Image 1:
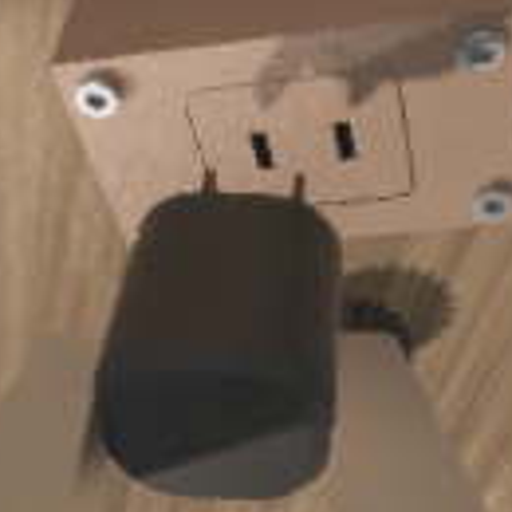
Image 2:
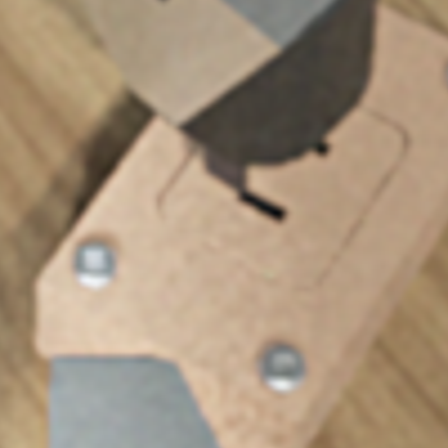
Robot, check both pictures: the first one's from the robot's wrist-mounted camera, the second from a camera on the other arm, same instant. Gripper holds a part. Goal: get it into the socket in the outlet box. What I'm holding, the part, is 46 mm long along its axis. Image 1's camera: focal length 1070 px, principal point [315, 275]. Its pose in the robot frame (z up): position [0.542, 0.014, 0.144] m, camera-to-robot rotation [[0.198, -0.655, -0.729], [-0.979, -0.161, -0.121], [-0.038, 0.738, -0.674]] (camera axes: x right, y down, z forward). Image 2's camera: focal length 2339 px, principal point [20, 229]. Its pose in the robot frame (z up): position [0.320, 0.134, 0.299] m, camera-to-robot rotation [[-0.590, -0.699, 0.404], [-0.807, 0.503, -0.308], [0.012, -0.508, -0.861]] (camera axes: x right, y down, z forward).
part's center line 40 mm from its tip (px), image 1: [217, 400]
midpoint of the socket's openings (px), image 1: [303, 146]

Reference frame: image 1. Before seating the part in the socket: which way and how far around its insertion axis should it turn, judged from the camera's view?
counterclockwise 9°
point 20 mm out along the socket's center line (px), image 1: [296, 241]
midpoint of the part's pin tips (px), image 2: [255, 151]
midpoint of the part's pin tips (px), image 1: [256, 187]

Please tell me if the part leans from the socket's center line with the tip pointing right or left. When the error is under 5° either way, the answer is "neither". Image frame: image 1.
neither

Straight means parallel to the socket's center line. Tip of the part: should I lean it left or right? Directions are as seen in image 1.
Left.

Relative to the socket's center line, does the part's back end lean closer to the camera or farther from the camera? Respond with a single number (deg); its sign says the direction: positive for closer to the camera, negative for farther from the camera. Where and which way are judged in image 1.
5

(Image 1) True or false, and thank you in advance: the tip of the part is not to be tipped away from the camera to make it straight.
True

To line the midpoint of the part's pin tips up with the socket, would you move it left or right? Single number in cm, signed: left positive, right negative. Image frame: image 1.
-0.62

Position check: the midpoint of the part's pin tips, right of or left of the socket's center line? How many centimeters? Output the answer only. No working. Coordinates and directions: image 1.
left, 0.62 cm
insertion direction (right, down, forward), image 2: [-0.01, 0.51, 0.86]
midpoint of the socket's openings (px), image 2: [284, 172]

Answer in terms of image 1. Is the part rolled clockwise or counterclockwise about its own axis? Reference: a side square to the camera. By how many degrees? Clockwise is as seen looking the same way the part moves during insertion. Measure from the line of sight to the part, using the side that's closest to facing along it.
counterclockwise, 11°
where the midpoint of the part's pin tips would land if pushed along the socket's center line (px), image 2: [248, 193]
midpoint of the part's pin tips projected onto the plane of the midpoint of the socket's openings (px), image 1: [262, 137]
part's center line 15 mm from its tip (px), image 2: [256, 86]
